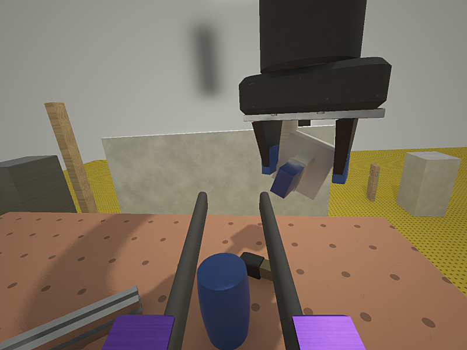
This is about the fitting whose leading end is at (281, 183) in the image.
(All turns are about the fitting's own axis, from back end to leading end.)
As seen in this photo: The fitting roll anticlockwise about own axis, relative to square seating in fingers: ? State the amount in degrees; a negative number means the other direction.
-22
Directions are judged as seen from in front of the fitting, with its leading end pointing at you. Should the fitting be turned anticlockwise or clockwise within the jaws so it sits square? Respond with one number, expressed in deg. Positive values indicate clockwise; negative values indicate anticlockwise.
-22
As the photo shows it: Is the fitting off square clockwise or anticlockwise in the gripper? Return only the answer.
clockwise
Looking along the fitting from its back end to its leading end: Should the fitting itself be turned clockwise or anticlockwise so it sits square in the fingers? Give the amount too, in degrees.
22 degrees clockwise
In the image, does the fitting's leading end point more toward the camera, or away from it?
toward
